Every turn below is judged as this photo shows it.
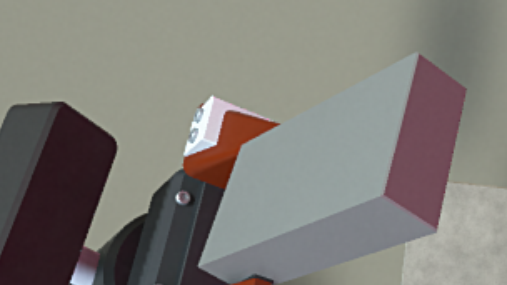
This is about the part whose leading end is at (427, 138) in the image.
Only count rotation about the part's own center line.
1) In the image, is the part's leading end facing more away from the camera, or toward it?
Toward
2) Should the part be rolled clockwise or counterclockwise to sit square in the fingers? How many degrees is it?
6° counterclockwise
